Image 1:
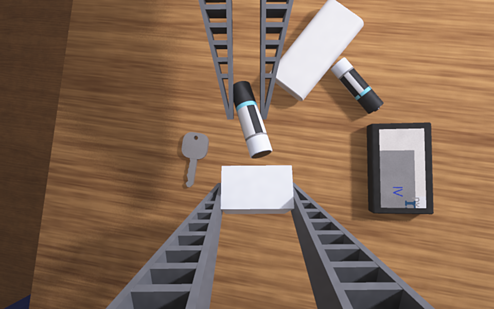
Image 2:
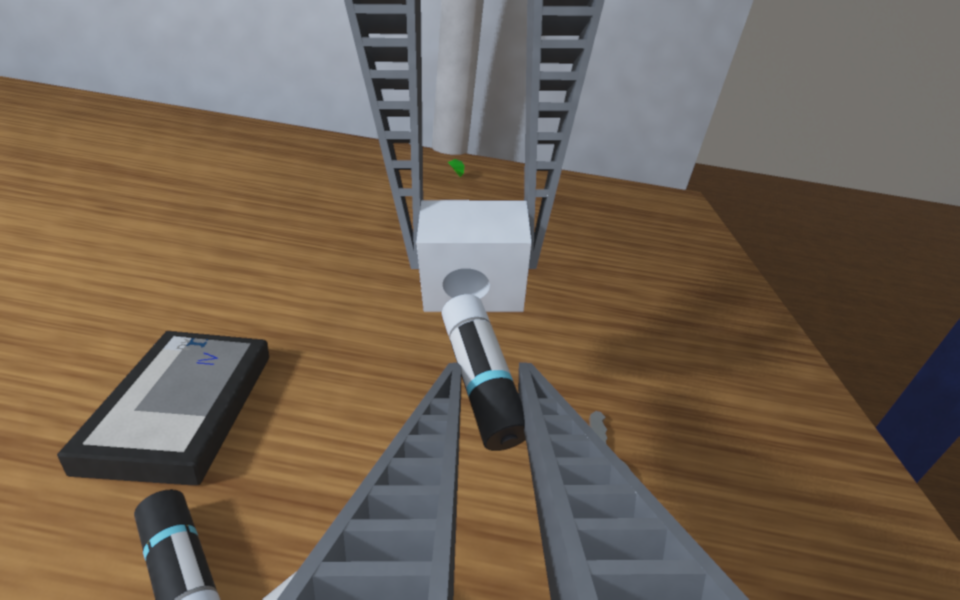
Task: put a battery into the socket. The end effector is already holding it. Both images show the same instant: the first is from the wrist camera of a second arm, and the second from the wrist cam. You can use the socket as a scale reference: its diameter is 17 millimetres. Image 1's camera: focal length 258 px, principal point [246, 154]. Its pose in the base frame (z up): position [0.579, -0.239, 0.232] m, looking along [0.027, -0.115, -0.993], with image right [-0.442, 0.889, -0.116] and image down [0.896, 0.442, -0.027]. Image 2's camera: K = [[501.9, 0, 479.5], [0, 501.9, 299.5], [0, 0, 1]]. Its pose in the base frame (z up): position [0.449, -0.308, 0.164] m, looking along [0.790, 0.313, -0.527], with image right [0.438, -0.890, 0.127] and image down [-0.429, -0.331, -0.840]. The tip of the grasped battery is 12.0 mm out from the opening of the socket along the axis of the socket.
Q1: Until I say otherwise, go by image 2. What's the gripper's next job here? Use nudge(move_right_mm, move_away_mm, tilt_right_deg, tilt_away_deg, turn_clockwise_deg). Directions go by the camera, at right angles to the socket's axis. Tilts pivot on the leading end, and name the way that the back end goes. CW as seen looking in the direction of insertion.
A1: nudge(1.2, 1.0, -16, 1, 0)
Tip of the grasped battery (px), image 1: [261, 154]
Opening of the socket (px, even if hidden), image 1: [259, 173]
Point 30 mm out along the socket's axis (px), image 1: [258, 128]
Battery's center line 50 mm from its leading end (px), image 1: [239, 86]
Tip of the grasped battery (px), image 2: [462, 308]
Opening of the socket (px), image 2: [466, 285]
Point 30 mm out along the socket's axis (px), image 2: [465, 353]
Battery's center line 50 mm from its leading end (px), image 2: [508, 438]
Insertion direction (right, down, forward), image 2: [-0.01, -0.74, 0.67]
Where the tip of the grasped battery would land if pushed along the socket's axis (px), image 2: [462, 283]
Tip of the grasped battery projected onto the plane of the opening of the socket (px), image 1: [262, 173]
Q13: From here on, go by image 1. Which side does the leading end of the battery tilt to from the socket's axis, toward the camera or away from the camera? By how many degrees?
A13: Away, 1.3°
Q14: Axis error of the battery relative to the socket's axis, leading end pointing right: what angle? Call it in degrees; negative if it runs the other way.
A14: 15.6
